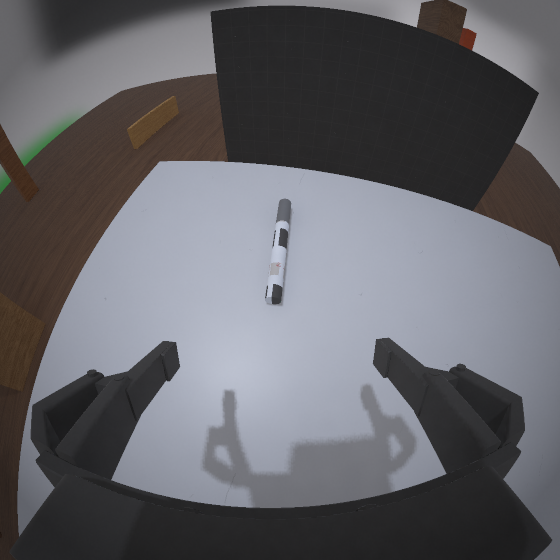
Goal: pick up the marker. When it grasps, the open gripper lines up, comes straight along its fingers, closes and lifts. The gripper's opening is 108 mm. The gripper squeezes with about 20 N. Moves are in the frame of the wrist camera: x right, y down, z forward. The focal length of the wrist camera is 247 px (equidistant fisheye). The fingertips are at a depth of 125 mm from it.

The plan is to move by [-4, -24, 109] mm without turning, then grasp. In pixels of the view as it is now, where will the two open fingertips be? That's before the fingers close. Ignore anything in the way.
[217, 298] and [329, 296]

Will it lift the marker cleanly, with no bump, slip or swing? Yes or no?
No

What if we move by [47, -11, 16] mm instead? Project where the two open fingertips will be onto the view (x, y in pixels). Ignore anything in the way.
[264, 332] and [428, 323]

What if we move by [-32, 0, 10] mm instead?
[139, 345] and [315, 349]

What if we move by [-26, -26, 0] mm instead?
[136, 307] and [330, 307]

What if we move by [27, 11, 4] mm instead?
[227, 374] and [409, 363]

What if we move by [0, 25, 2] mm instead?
[184, 393] and [368, 390]

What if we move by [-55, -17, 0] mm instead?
[101, 318] and [275, 323]

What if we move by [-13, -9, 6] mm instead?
[162, 334] and [350, 334]
